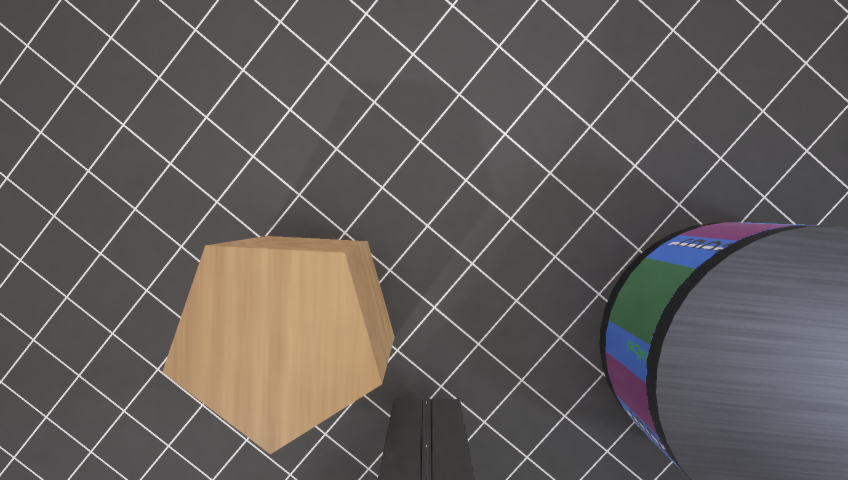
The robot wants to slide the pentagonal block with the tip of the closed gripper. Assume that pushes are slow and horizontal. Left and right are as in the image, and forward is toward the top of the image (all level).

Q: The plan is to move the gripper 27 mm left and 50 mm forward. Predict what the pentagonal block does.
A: It slides, and turns counterclockwise by about 50° (seen from above).

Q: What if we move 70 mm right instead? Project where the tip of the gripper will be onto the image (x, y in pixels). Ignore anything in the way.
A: (633, 416)

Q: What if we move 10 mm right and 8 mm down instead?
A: (454, 404)
